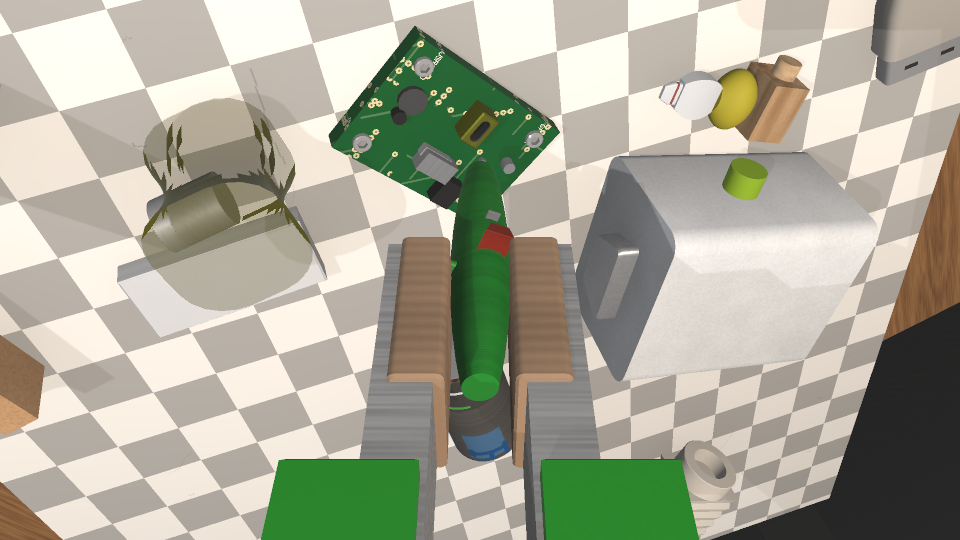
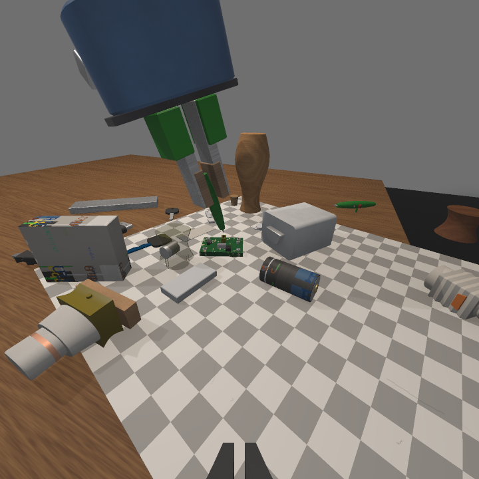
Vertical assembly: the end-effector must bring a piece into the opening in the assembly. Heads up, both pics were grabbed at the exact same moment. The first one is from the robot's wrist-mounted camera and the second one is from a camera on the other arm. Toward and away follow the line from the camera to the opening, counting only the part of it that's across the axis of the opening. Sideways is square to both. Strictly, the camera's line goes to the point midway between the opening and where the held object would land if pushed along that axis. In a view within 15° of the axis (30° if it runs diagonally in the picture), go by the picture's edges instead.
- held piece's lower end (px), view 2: (223, 232)
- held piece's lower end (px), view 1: (480, 161)

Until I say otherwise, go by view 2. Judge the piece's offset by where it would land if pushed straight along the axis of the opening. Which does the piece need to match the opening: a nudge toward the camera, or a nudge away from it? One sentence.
It needs a nudge away from the camera.

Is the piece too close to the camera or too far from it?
Too close
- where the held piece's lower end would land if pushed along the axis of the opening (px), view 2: (223, 238)
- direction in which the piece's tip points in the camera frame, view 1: [0.00, -0.65, 0.76]

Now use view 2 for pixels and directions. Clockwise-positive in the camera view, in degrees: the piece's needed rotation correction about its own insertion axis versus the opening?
20°

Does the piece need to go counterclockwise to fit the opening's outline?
No

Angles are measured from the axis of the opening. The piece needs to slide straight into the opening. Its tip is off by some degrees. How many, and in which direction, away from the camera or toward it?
7 degrees, away from the camera.

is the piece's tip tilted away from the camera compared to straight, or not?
yes
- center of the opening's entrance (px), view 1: (480, 131)
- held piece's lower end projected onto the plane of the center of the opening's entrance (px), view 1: (471, 143)
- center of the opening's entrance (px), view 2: (223, 236)

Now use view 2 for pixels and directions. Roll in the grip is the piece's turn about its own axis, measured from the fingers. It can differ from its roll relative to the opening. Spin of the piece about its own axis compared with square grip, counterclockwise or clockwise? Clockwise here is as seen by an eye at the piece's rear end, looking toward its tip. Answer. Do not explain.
clockwise
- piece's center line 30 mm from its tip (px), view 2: (216, 211)
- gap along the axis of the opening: 0.82 cm
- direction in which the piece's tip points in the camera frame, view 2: [0.23, 0.77, 0.59]

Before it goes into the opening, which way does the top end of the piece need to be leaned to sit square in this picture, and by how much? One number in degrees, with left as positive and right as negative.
-15°

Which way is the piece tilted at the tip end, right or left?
Right
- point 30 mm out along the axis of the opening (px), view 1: (515, 202)

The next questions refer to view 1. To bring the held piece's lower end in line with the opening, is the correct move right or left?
right

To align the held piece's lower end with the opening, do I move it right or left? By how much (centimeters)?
right, 0.33 cm

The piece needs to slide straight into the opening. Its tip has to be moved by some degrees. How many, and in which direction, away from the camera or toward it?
9 degrees, toward the camera.

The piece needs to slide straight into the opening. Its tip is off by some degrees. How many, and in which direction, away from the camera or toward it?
9 degrees, away from the camera.
